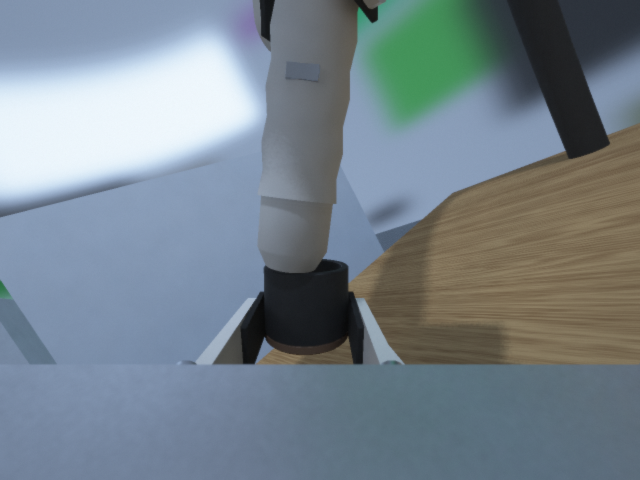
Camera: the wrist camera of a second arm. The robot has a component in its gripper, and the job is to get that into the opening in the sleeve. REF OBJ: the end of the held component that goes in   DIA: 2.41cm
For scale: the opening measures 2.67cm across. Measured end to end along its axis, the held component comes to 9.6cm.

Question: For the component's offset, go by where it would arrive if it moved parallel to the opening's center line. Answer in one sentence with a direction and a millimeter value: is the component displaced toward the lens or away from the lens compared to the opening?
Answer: It is displaced 7.3 mm toward the lens.
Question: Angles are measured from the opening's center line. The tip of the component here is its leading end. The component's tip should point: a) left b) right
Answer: b
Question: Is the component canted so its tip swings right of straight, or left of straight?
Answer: Left
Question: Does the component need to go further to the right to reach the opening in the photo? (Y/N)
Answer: Y
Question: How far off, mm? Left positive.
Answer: 5.7 mm
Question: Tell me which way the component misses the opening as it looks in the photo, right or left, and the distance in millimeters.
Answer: Left, 5.7 millimeters
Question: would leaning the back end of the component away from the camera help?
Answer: yes
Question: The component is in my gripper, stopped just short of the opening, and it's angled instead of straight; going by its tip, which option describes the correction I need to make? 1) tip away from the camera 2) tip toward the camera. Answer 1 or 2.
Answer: 2
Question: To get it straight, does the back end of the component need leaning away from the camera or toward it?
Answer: Away from the camera
